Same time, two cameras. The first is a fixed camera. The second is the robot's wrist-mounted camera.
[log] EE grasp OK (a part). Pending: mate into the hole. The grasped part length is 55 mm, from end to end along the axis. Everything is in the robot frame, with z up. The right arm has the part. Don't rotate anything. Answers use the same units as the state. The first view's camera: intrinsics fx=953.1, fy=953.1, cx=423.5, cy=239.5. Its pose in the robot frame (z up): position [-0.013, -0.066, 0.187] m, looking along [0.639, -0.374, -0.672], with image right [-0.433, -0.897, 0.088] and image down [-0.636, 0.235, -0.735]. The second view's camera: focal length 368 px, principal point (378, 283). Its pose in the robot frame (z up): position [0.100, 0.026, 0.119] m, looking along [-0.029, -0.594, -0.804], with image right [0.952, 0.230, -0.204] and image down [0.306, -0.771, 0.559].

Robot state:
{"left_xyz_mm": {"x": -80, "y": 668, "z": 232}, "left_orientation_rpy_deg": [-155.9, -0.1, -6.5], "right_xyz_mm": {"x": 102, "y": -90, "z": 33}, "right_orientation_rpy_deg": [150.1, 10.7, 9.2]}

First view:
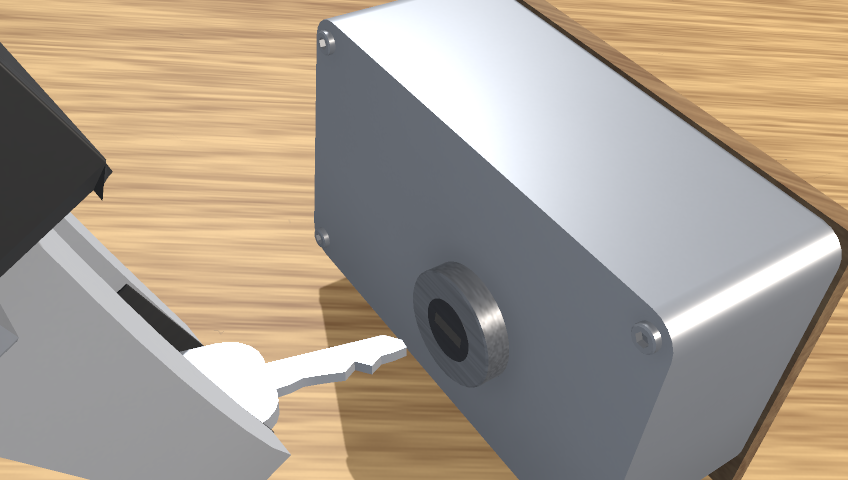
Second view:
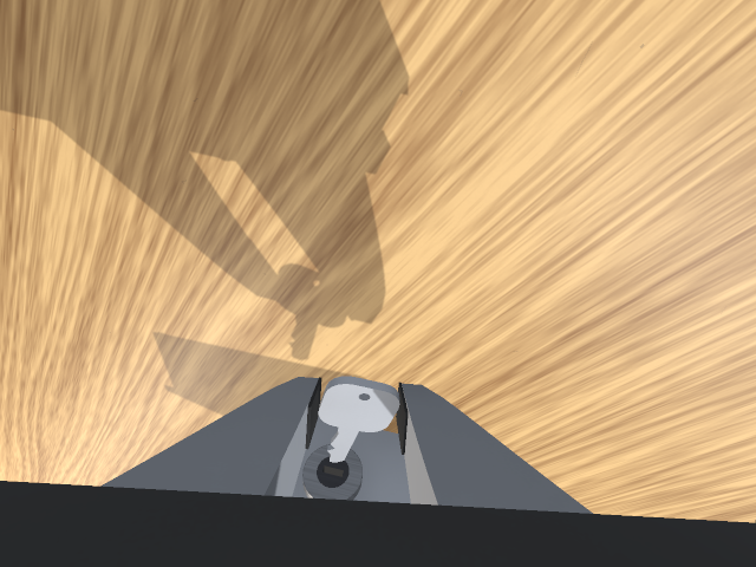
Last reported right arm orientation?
[150.1, 10.7, 9.2]
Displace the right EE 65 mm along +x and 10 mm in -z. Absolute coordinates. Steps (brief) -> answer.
Now at {"x": 102, "y": -90, "z": 33}
Move by {"x": 65, "y": 0, "z": -10}
x: 102 + 65 = 167
y: -90 + 0 = -90
z: 33 - 10 = 23
Answer: {"x": 167, "y": -90, "z": 23}
